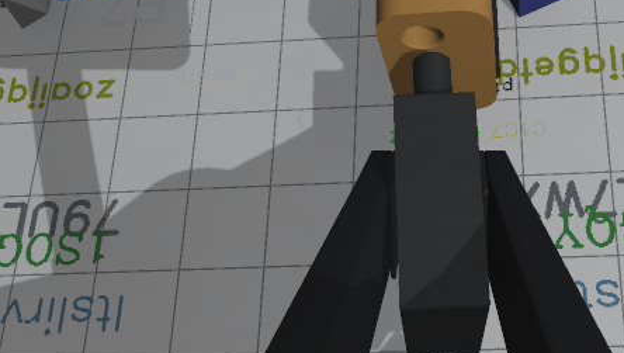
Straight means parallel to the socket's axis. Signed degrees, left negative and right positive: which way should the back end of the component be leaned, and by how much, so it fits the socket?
-2°

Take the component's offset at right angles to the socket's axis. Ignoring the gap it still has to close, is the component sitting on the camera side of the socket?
No

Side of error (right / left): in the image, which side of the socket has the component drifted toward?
Right

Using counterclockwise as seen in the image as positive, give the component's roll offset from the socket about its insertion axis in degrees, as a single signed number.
-5
